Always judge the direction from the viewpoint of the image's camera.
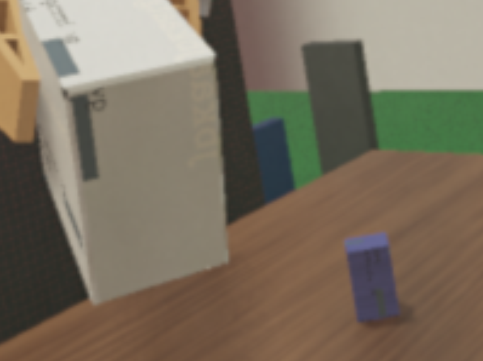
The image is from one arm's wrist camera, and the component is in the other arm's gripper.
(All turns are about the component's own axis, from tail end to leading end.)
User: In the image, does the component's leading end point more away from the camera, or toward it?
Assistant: toward

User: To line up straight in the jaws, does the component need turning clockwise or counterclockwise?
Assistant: clockwise
